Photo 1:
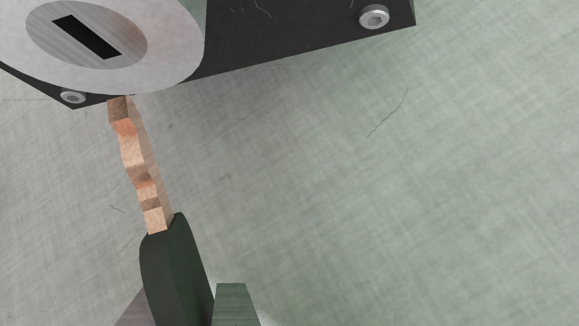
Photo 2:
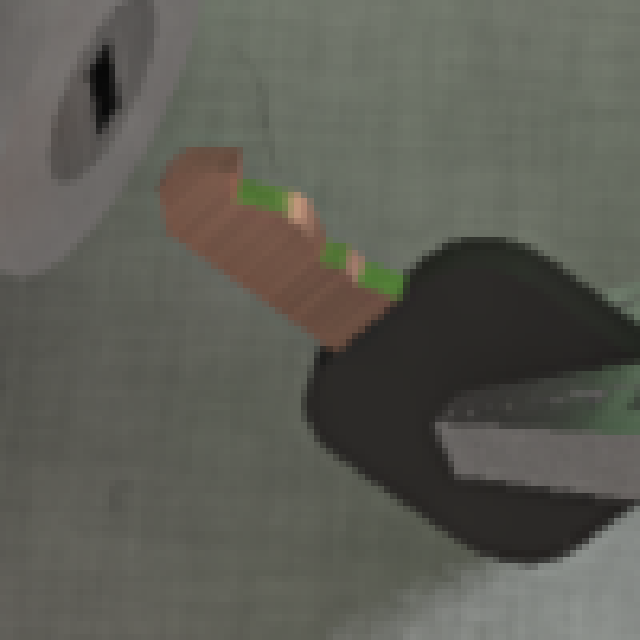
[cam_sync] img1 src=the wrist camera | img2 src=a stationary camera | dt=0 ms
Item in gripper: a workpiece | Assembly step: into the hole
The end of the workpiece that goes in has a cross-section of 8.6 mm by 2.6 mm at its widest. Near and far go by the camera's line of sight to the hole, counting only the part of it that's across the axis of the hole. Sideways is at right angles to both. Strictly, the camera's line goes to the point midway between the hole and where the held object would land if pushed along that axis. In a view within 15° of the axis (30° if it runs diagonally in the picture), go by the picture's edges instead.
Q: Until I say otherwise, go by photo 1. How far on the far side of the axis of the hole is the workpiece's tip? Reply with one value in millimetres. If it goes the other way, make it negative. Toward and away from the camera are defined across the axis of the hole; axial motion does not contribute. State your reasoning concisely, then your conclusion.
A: Photo 1: tip at (118, 97), hole at (88, 38)
Photo 2: tip at (172, 167), hole at (103, 88)
Let g be the gap along the axis, d the offset away from photo 1's camera, and s the offset to the right in photo 1
s ≈ 4.6 mm
In photo 1 it looks 6.9 mm out along the axis: 0.84 g + 0.55 d - 0.02 s = 6.9
In photo 2 it looks 3.0 mm across the axis (down is positive): 0.94 d - 0.34 s = 3.0
Solving: g = 5.1 mm, d = 4.9 mm
Answer: 4.9
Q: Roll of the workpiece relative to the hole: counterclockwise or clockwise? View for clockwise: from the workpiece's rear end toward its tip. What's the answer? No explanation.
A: clockwise
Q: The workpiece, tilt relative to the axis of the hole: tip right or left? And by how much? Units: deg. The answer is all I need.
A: 26 deg left
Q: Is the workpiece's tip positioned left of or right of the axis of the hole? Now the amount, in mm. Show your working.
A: Tip at (118, 97), hole at (88, 38)
Gap along the axis ≈ 5.2 mm
Pushed straight in, it lands at (122, 65)
Its miss has a component of 37.1 px right
Scale that way ≈ 8.03 px/mm
Offset = 37.1 / 8.03 = 4.6 mm
Answer: 4.6 mm right
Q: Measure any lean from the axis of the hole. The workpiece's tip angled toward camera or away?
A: toward
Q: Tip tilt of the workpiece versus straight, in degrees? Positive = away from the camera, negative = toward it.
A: -23°
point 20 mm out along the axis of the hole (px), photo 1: (65, 186)
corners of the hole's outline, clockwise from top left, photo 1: (50, 20), (71, 14), (122, 54), (103, 59)
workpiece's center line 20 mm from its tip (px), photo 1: (164, 234)
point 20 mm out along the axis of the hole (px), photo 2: (350, 202)
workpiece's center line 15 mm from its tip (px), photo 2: (335, 283)
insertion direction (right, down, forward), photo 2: [-0.89, -0.40, 0.21]
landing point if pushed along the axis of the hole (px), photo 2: (110, 138)
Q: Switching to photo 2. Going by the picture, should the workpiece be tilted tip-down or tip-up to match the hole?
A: tip-down
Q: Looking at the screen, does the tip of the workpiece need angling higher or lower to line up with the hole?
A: Lower
